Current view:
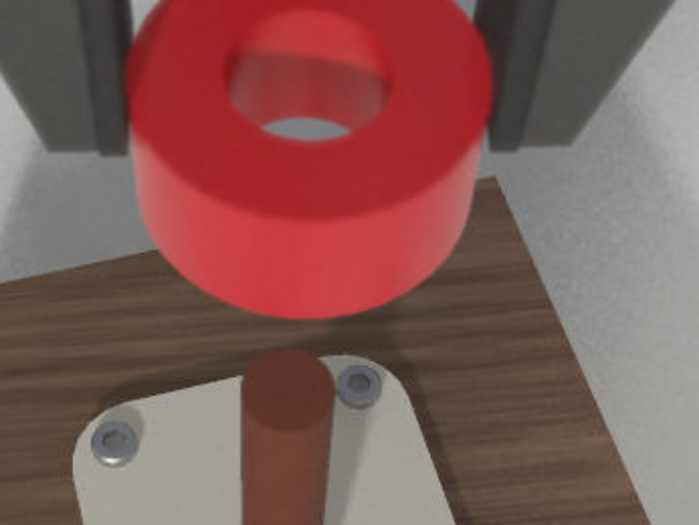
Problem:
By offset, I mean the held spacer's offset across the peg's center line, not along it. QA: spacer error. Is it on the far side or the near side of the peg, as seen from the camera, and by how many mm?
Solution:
Far side, 1.0 mm
